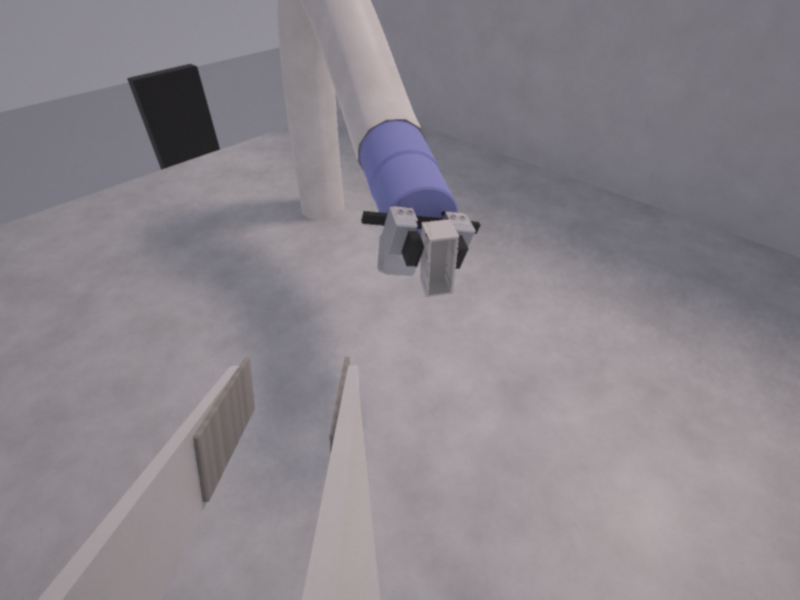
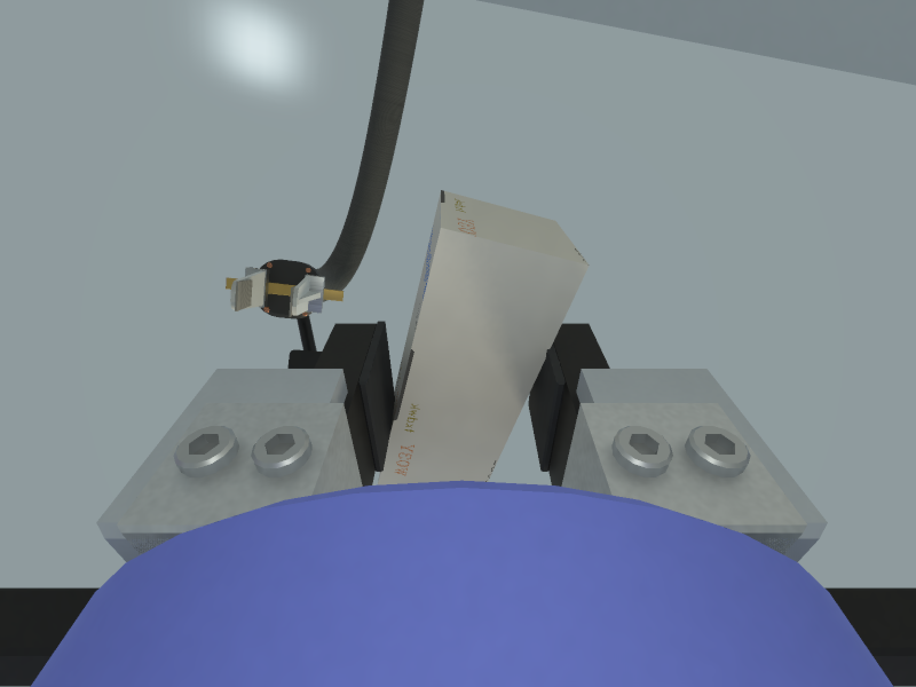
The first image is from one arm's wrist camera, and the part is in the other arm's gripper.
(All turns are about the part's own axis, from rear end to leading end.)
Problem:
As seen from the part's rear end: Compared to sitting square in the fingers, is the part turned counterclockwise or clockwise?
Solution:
Clockwise
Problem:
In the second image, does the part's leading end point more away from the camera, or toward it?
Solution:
Away
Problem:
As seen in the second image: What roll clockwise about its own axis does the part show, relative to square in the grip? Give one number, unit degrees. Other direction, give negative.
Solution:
+15.1
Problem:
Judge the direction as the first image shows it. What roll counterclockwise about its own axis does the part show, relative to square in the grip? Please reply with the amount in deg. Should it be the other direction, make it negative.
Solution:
+15.1
